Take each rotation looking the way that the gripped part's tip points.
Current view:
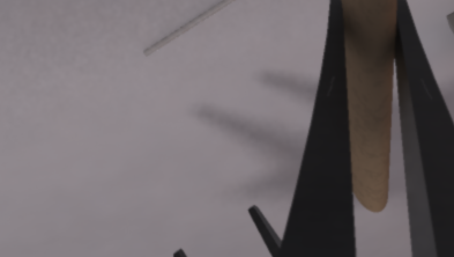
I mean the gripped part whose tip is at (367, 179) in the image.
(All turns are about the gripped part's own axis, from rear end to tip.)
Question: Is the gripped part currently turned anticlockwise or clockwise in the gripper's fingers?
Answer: Anticlockwise
